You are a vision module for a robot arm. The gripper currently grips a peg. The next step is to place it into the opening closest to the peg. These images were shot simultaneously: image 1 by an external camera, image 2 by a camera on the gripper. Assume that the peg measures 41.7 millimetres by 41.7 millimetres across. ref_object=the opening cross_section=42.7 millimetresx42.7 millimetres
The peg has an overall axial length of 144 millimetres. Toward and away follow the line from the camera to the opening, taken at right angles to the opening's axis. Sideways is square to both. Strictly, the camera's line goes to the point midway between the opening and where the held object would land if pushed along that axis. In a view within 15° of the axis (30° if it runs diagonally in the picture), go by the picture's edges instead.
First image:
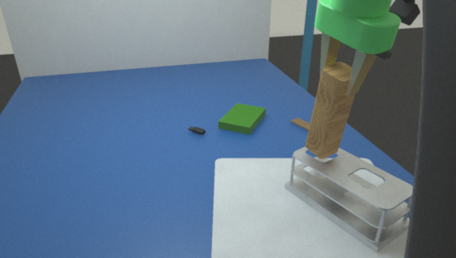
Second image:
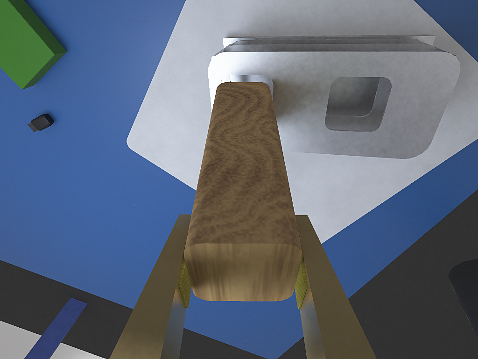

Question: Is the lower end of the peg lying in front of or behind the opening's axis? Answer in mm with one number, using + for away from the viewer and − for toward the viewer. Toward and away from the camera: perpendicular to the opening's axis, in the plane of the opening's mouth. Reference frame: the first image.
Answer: -0.6

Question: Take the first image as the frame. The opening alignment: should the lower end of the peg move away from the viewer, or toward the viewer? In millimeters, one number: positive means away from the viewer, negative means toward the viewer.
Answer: 0.6

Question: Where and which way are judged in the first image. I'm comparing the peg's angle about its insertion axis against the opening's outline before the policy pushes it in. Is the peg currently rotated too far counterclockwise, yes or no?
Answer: No.

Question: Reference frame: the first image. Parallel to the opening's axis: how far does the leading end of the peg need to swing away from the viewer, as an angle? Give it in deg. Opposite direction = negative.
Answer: -11

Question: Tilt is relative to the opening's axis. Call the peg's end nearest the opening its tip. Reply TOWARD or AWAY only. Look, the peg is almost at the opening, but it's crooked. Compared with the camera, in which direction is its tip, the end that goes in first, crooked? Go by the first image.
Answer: AWAY

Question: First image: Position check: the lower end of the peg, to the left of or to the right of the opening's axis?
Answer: left

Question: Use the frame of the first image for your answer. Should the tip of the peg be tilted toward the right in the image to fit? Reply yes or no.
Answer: yes

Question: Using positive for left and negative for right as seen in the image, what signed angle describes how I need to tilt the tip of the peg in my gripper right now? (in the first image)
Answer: -5°
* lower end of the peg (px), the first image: [321, 147]
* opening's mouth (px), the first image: [321, 153]
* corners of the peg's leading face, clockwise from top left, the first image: [303, 145], [321, 136], [339, 150], [321, 160]
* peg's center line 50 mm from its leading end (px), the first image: [327, 124]
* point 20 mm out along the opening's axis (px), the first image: [323, 142]
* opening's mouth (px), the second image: [246, 102]
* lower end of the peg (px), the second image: [243, 108]
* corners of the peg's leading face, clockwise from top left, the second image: [215, 82], [271, 82], [267, 131], [218, 131]
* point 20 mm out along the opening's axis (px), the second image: [242, 110]
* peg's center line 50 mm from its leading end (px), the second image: [243, 142]
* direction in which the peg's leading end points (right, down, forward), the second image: [0.01, -0.65, 0.76]
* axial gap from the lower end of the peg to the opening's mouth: 10.4 mm
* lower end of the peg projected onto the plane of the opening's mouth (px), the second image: [245, 103]
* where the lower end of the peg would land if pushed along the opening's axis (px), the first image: [320, 153]

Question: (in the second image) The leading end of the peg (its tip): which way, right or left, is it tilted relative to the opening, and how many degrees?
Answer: Left, 12°

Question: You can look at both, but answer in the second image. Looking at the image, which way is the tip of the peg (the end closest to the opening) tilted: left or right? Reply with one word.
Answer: left

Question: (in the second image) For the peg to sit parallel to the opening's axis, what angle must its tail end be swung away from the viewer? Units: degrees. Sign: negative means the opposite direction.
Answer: 0
